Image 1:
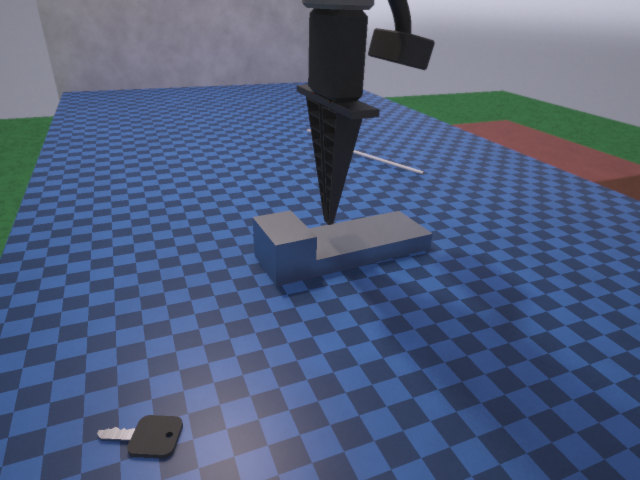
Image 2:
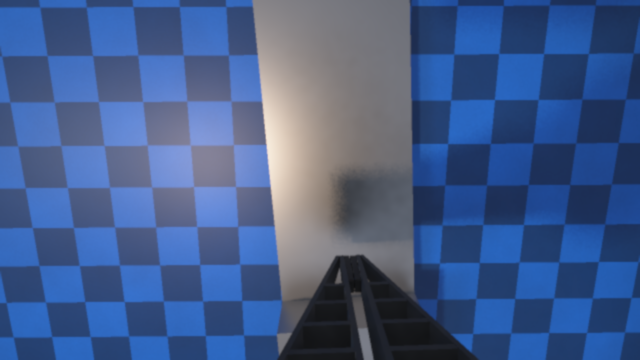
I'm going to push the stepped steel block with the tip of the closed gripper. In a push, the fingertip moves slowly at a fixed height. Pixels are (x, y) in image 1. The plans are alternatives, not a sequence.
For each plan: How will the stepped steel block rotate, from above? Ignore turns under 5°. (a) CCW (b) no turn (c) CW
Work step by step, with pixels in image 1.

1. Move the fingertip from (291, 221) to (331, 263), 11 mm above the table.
Center of mass: (331, 243)
Looking along the push, its line passes 16 mm right of the center of mass.
Pushing on the right turns it counterclockwise.
Answer: a

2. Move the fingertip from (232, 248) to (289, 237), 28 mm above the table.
Center of mass: (331, 243)
Looking along the push, its line passes 1 mm left of the center of mass.
That leaves almost no lever to turn it.
Answer: b

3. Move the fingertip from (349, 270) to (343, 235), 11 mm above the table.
Center of mass: (331, 243)
Looking along the push, its line passes 13 mm right of the center of mass.
Pushing on the right turns it counterclockwise.
Answer: a

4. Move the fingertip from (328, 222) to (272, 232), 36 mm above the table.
Center of mass: (331, 243)
Looking along the push, its line passes 1 mm left of the center of mass.
That leaves almost no lever to turn it.
Answer: b

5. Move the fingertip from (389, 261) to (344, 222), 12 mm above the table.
Center of mass: (331, 243)
Looking along the push, its line passes 34 mm right of the center of mass.
Pushing on the right turns it counterclockwise.
Answer: a

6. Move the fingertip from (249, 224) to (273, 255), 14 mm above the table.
Center of mass: (331, 243)
Looking along the push, its line passes 59 mm right of the center of mass.
Pushing on the right turns it counterclockwise.
Answer: a
